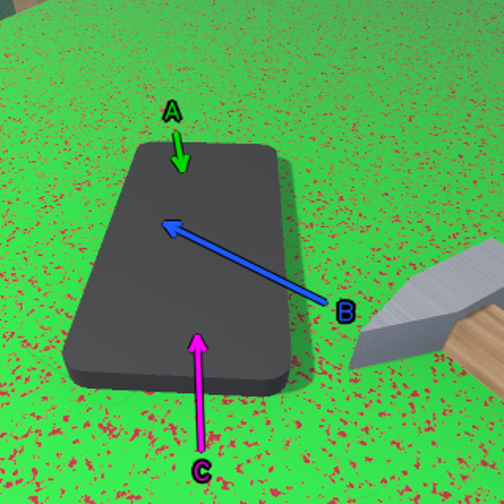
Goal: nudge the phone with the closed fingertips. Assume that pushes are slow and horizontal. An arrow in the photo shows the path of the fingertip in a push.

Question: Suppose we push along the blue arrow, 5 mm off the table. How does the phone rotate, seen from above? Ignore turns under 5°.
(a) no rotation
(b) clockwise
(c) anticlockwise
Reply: b
